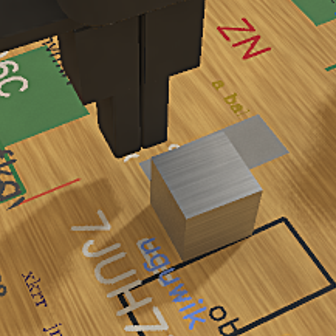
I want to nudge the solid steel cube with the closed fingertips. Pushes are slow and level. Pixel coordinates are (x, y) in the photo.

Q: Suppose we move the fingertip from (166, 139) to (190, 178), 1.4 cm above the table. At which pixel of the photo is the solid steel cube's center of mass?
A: (202, 197)

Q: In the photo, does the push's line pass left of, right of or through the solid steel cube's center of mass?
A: Through it

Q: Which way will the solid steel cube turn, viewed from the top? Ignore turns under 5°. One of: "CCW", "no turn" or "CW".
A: no turn
